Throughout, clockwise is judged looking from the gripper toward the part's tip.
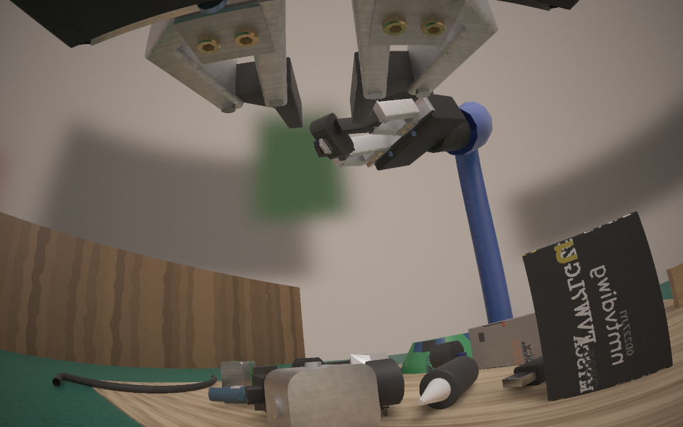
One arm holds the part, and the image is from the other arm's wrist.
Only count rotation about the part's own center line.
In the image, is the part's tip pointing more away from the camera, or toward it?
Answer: Toward

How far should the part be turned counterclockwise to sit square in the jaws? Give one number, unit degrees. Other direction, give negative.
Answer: -24
